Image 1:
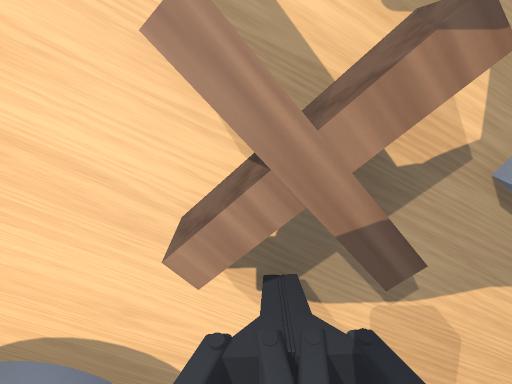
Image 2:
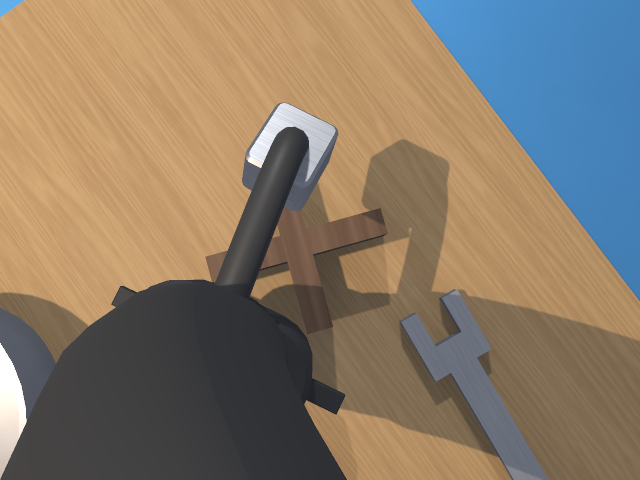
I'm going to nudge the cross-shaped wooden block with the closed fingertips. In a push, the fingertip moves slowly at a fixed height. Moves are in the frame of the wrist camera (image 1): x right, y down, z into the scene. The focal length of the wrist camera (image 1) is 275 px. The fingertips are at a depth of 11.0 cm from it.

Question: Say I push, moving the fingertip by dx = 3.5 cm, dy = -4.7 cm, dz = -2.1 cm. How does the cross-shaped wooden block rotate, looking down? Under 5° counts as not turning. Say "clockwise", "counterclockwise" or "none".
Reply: counterclockwise

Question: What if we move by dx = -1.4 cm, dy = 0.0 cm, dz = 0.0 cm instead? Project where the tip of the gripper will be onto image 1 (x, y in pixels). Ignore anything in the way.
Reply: (243, 291)

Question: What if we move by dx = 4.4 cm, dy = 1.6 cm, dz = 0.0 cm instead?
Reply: (390, 332)
